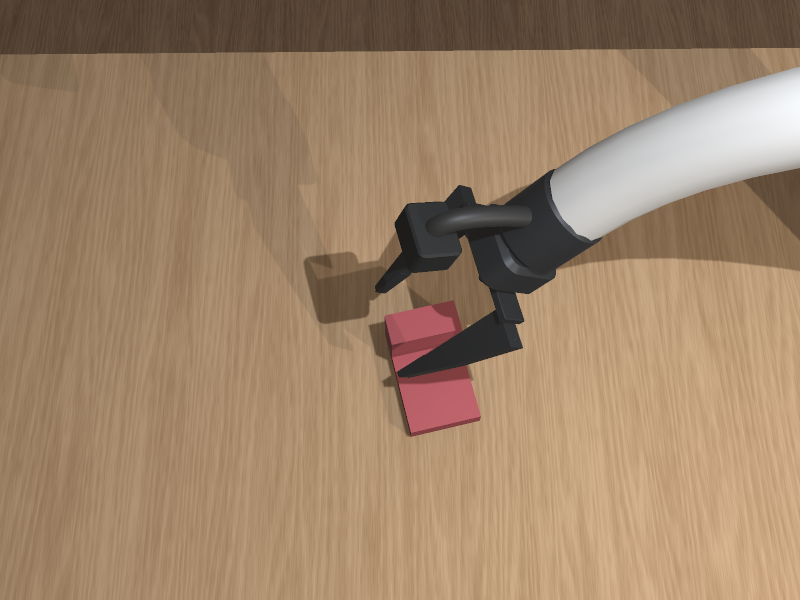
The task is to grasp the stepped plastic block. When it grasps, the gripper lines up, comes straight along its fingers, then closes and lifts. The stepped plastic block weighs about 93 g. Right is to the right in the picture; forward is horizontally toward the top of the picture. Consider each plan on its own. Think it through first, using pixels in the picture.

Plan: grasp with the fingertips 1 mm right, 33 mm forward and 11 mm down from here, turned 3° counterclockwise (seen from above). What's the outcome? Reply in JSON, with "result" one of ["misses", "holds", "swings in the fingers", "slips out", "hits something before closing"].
Open fingertips: [379, 262] and [404, 336]
Their height above the table: 22 mm
Way in: a finger hits the stepped plastic block at [431, 321].
Answer: {"result": "hits something before closing"}

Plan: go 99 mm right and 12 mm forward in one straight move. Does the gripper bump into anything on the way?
Path of the gripper's tip: [390, 332] to [515, 318]
Height above the table: 34 mm to 34 mm
Nothing is in the way.
Answer: No
